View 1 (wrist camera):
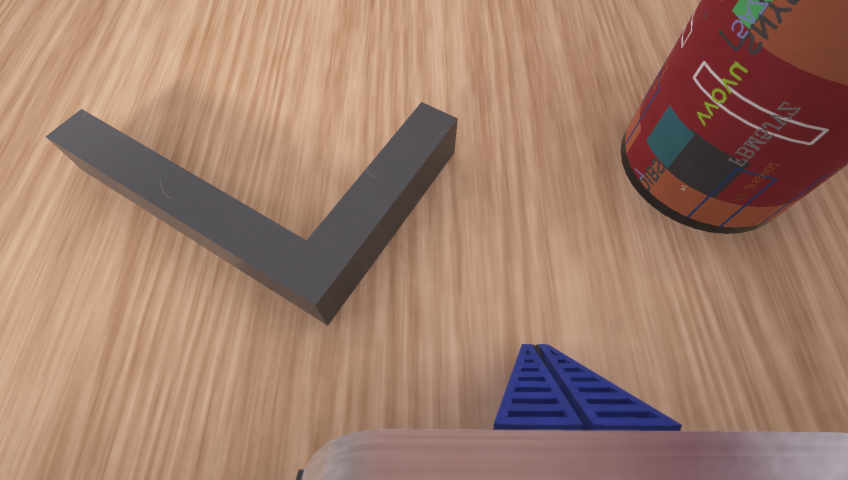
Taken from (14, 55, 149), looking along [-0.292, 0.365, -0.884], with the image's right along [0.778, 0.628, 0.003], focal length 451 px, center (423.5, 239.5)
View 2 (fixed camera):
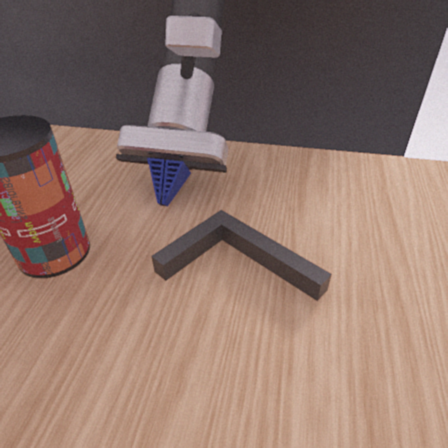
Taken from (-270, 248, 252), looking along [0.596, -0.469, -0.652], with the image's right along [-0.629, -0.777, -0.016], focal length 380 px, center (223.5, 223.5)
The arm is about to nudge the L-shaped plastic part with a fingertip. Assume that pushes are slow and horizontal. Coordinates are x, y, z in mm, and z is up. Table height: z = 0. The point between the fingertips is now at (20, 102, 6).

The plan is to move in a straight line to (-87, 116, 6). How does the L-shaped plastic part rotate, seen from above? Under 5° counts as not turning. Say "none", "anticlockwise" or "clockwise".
anticlockwise
